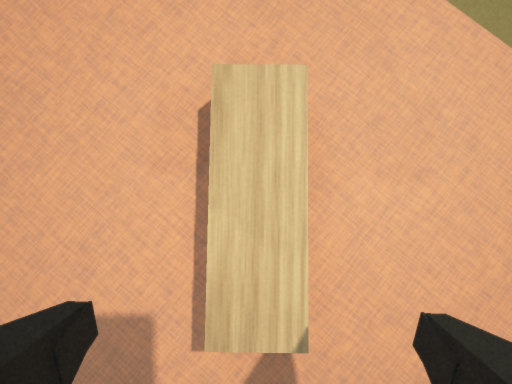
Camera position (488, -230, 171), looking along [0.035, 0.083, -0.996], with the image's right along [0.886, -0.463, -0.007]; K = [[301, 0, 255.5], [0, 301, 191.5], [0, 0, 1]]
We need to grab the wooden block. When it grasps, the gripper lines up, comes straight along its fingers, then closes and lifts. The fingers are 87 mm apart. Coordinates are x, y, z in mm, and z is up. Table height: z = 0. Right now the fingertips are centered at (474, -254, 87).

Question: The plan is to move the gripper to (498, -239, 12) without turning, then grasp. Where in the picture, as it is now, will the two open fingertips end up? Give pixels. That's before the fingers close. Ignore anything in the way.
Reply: (200, 222) and (365, 227)

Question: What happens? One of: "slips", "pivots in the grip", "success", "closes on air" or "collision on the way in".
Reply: success

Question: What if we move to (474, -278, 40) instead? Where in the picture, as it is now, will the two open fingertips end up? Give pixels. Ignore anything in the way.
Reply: (178, 332) and (386, 340)

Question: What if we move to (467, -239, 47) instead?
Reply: (115, 261) and (329, 268)

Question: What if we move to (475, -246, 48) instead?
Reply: (139, 267) and (356, 274)

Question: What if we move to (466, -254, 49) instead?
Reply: (127, 296) and (348, 304)

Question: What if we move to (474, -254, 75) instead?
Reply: (115, 305) and (397, 315)

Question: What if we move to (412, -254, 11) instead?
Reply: (63, 328) and (232, 334)
